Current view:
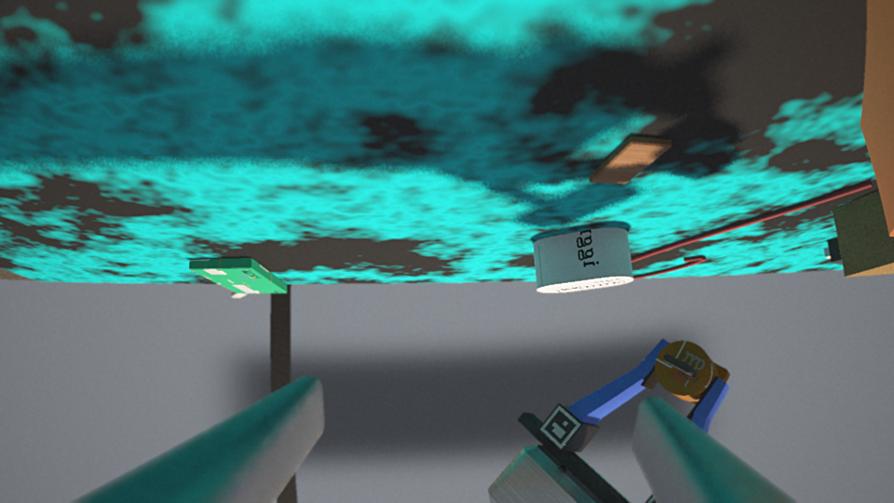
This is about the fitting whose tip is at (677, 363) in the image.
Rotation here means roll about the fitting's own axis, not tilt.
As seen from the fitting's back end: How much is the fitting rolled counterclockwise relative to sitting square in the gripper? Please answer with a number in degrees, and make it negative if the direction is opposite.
-7
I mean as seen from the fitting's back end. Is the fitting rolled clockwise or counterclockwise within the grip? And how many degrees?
7° clockwise
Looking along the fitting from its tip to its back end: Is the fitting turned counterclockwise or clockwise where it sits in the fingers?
counterclockwise
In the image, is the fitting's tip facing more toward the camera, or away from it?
toward
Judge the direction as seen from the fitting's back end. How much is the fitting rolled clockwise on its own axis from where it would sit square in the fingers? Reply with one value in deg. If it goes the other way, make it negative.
7
